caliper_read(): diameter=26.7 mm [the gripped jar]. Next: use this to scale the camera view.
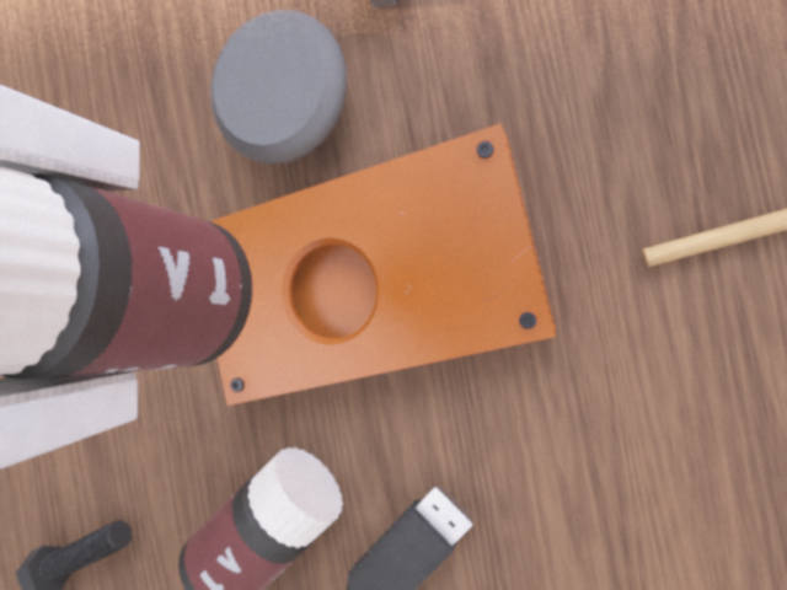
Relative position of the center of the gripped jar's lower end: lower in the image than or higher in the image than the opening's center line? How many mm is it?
0.0 mm

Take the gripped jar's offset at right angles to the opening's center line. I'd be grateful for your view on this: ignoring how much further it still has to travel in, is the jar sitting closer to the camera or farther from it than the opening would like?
closer

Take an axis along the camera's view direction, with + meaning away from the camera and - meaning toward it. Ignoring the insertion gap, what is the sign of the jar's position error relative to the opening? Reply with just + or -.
-

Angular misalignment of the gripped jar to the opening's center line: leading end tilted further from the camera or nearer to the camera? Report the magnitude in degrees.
Nearer, 3°
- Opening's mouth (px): [328, 291]
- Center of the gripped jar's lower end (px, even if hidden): [198, 293]
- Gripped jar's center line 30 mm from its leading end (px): [45, 277]
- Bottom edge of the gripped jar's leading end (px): [196, 354]
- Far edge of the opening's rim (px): [286, 292]
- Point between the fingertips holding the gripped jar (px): [106, 280]
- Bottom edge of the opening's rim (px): [329, 339]
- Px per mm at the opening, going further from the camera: 3.2
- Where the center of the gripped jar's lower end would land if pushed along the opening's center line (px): [333, 291]
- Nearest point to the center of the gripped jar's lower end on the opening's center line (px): [192, 293]
